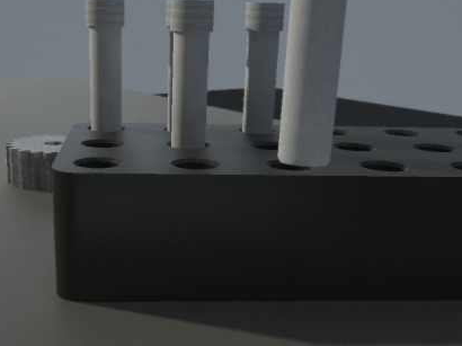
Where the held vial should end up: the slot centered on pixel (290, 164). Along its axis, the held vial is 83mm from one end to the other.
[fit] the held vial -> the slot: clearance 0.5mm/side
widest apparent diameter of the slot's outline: 42 px
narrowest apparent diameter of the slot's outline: 9 px
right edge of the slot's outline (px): (311, 166)
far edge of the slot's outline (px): (291, 160)
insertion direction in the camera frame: [-0.03, 0.95, 0.33]
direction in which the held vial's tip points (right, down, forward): [-0.05, 0.96, 0.26]
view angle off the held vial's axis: 82 deg
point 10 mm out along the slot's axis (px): (293, 131)
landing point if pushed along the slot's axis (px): (298, 214)
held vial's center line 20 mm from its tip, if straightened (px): (311, 70)
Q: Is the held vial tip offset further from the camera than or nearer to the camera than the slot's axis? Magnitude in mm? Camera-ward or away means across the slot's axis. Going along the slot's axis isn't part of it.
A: nearer, 51 mm
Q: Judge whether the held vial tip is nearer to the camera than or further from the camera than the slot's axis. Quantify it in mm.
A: nearer, 51 mm
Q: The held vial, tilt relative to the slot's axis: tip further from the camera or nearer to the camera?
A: nearer
